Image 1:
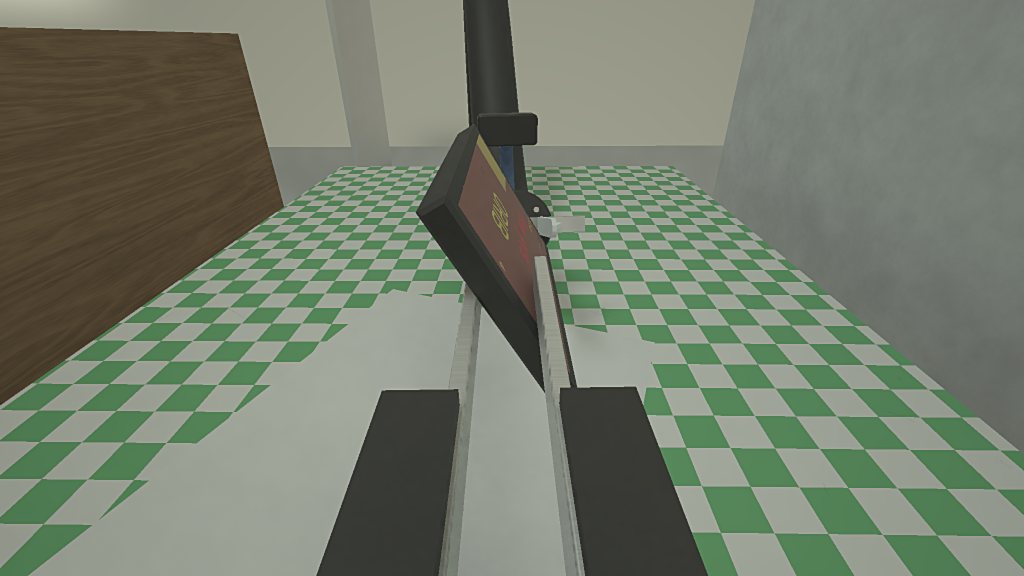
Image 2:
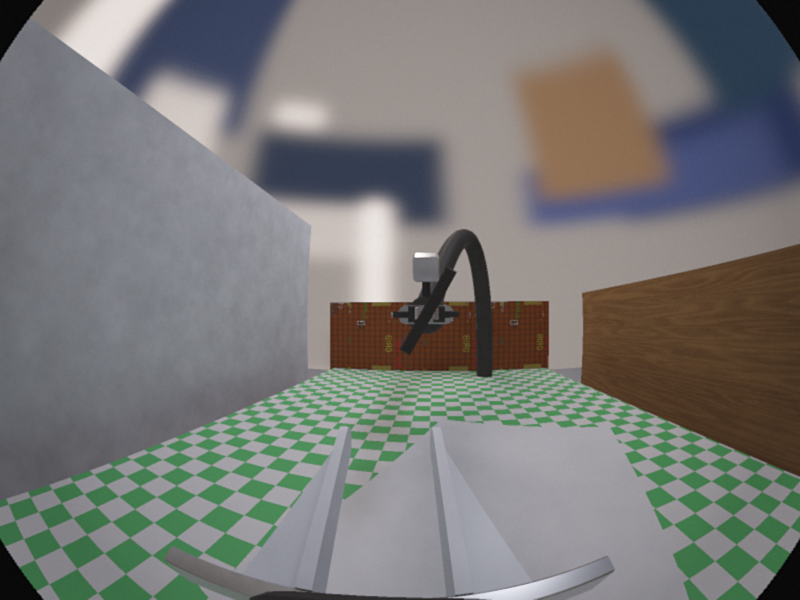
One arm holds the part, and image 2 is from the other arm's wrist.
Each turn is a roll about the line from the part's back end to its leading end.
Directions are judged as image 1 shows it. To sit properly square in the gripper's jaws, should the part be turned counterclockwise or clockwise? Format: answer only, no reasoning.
Clockwise

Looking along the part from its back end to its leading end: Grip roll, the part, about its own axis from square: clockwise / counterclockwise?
Counterclockwise

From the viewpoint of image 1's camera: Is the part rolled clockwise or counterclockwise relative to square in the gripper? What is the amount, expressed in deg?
Counterclockwise, 30 deg

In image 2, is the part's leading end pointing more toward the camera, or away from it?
Toward
